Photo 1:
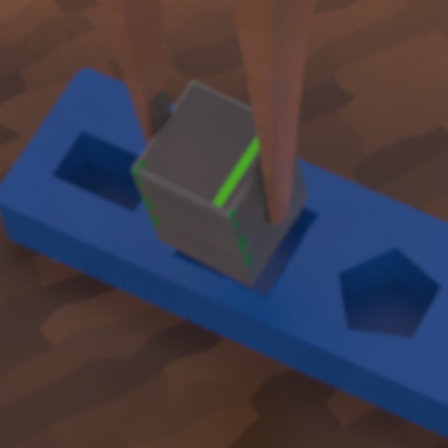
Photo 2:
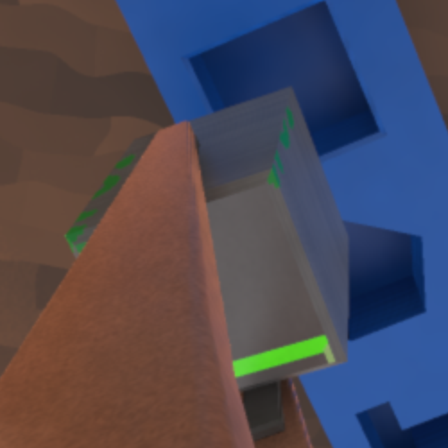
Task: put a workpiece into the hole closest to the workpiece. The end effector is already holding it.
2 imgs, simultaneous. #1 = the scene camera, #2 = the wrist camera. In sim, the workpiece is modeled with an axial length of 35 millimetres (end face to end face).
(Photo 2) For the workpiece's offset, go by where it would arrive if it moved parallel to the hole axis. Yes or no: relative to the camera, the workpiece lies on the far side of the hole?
Yes
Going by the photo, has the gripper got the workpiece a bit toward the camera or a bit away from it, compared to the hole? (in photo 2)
A bit away from the camera, 7 mm.
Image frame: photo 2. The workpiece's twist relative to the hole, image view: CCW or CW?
CW
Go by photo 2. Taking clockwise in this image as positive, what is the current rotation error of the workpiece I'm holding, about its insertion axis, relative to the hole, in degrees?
+3°
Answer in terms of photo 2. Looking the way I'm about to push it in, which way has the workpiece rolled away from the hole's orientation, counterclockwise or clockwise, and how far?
Clockwise, 3°.
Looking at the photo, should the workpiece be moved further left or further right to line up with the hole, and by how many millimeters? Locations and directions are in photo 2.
Further right, 7 mm
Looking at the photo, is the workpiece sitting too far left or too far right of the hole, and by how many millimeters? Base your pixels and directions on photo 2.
Too far left, 7 mm
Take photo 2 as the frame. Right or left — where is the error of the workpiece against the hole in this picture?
Left
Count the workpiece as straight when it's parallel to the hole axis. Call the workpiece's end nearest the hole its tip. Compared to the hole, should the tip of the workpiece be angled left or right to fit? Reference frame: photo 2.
Left.
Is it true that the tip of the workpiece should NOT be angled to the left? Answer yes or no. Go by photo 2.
no
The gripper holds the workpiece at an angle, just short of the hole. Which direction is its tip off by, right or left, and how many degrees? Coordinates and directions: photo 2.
Right, 5 degrees
